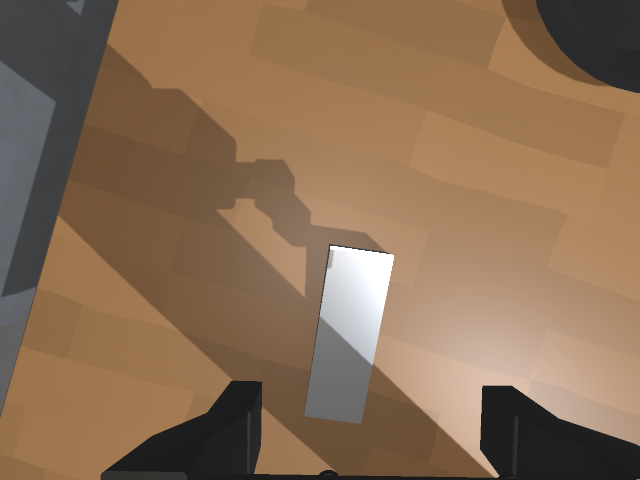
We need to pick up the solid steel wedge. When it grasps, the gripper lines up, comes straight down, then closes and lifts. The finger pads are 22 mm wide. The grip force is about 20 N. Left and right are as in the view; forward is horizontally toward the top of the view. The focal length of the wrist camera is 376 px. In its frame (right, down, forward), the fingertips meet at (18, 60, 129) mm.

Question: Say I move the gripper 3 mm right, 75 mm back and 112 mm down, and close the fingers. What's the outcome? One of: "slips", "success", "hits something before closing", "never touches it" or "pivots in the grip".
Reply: never touches it
